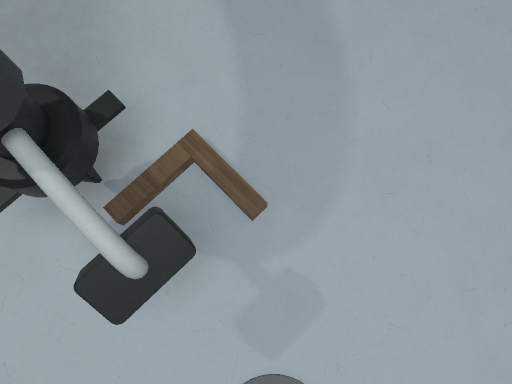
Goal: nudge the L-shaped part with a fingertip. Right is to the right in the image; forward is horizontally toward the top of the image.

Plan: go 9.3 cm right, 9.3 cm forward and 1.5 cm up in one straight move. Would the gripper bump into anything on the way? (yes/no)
no
